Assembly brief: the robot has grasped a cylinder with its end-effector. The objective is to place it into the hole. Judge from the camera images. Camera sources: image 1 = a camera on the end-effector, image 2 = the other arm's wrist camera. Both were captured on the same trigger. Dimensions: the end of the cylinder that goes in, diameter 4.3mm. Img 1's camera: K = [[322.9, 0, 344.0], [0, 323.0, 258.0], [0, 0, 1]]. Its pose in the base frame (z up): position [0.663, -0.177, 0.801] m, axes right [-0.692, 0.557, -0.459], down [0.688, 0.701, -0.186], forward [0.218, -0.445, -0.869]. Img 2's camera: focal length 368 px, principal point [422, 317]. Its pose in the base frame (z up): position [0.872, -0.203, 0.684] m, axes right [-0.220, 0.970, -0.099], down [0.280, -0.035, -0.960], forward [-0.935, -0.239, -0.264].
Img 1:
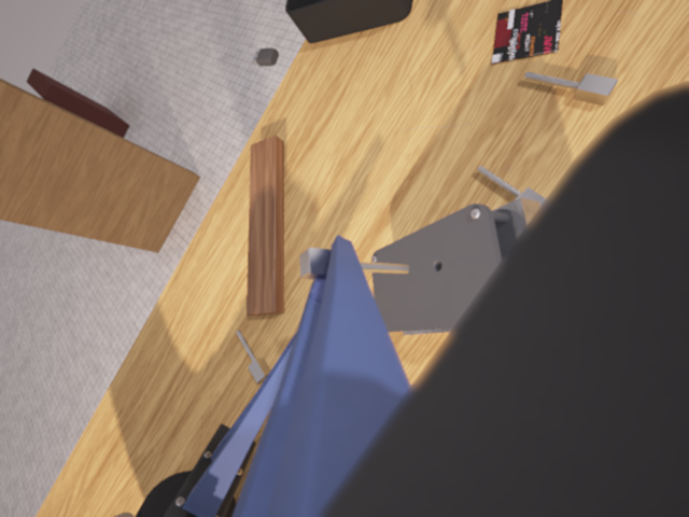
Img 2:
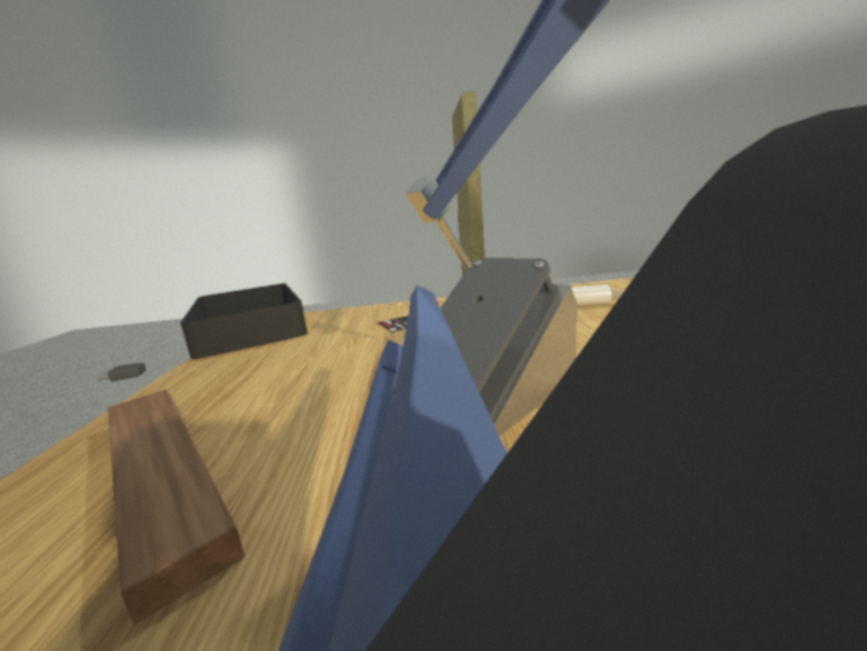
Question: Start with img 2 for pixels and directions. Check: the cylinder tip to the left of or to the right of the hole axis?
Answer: Right
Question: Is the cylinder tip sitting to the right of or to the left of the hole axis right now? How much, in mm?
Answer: Right, 4.4 mm
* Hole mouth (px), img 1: [437, 266]
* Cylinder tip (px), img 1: [407, 269]
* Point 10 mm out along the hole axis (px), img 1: [422, 265]
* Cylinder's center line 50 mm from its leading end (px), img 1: [306, 263]
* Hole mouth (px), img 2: [478, 299]
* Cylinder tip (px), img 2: [468, 266]
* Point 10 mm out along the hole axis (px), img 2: [470, 286]
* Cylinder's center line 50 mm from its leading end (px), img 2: [419, 186]
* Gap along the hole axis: 22.4 mm
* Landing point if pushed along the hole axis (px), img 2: [485, 295]
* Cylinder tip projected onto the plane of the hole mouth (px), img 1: [442, 271]
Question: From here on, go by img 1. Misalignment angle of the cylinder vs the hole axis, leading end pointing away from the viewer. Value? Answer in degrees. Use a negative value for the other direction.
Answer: -1
